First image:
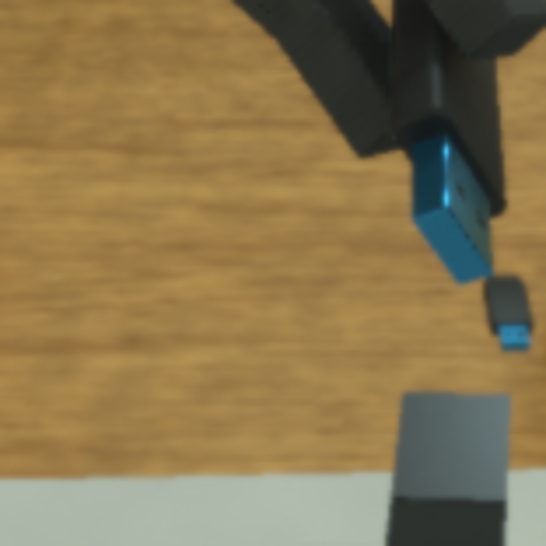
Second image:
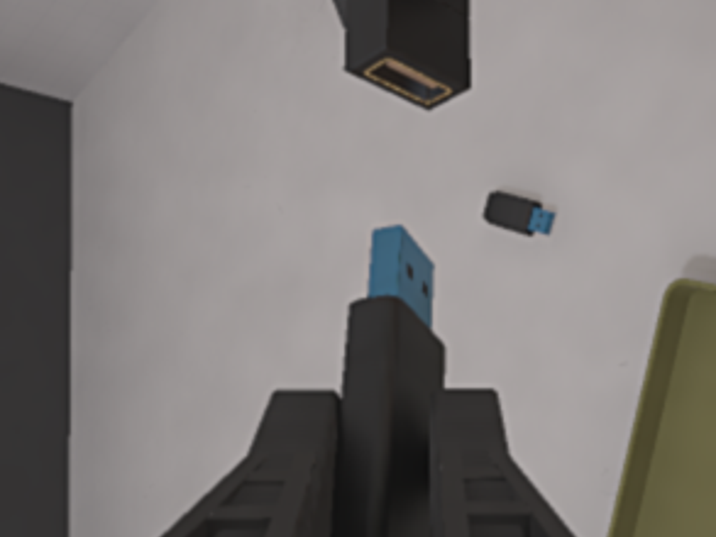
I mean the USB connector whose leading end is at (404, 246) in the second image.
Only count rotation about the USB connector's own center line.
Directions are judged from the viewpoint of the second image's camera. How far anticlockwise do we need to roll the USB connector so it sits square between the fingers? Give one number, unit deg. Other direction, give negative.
-22
